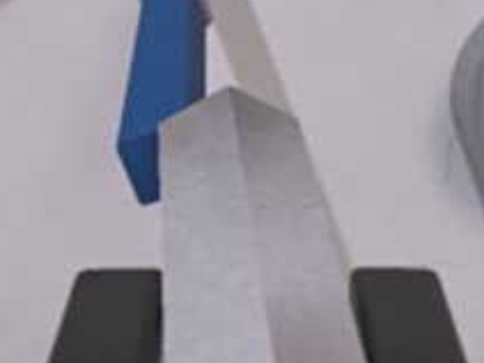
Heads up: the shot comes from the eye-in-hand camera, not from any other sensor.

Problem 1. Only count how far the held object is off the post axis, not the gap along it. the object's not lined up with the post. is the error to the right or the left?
to the right
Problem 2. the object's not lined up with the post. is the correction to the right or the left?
to the left
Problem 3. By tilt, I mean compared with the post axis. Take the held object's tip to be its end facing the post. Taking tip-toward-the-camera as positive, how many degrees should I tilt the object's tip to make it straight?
-4 degrees
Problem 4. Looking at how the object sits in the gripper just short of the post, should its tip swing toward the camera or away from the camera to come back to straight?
Its tip should swing 4° away from the camera.
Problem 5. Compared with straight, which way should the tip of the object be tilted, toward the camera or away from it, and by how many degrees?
Away from the camera, 4°
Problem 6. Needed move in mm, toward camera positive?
-2 mm
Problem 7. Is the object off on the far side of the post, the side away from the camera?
No
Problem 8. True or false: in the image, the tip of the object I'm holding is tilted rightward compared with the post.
False
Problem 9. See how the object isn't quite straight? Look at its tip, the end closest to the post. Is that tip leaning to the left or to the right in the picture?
Left
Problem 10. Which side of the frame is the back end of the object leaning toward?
Right
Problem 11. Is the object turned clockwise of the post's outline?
Yes.
